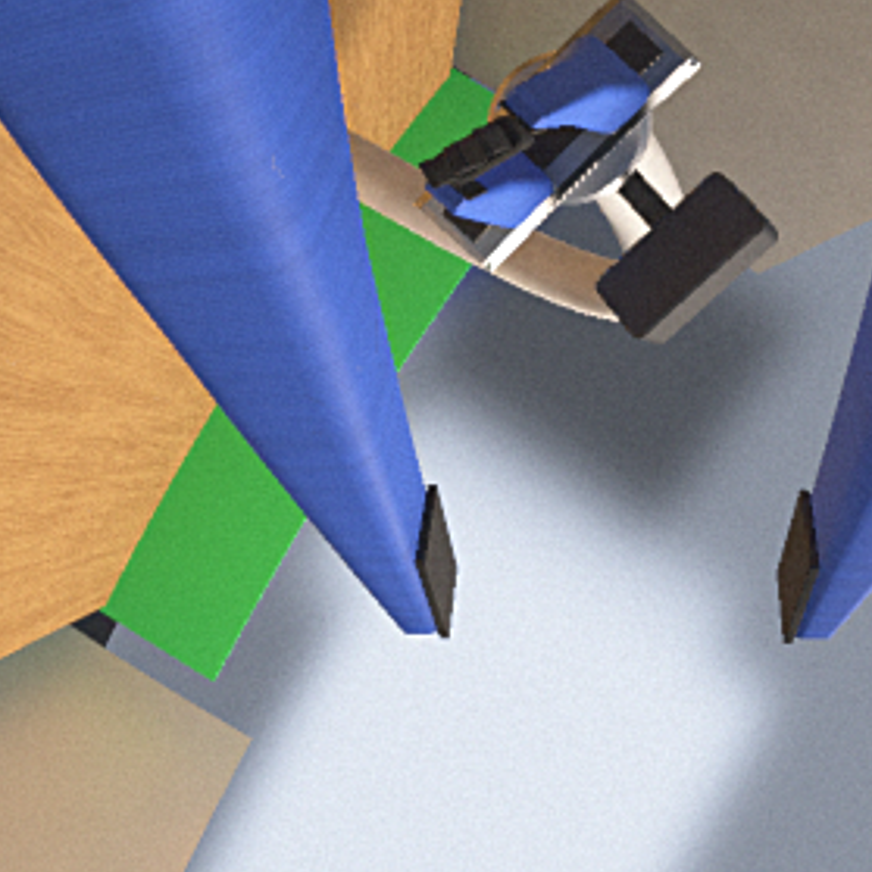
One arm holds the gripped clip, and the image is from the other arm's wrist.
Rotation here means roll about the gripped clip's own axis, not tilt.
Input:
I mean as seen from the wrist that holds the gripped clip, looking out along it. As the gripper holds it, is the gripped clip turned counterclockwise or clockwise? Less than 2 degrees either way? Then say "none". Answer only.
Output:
Counterclockwise
